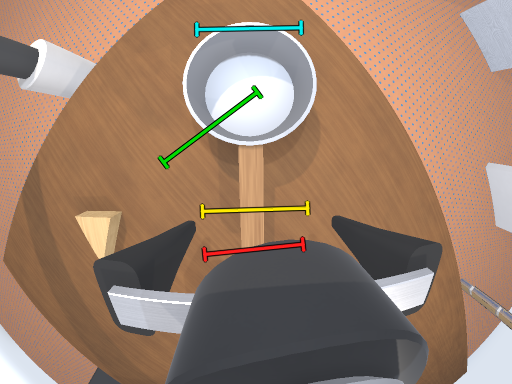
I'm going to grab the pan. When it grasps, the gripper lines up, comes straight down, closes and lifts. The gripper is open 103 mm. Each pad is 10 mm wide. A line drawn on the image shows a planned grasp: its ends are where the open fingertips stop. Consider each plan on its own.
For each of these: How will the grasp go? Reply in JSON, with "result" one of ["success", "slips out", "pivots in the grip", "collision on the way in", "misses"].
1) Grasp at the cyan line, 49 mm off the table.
{"result": "slips out"}
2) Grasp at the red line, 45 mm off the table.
{"result": "pivots in the grip"}
